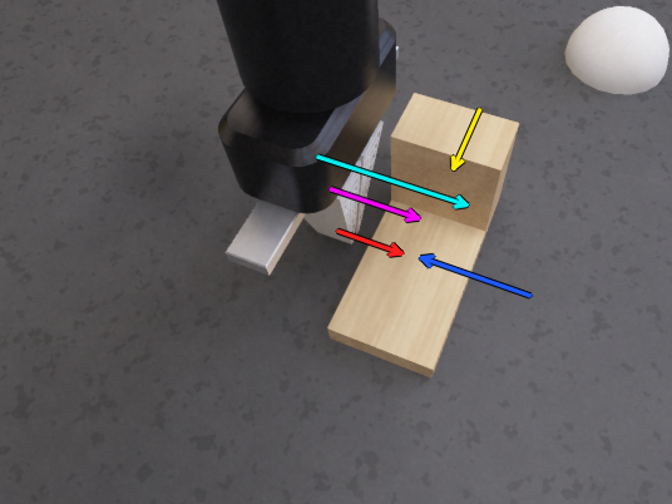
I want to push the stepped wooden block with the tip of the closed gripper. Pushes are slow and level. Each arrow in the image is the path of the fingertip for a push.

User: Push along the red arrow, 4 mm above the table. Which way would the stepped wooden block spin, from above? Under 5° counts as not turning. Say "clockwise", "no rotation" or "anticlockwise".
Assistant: anticlockwise
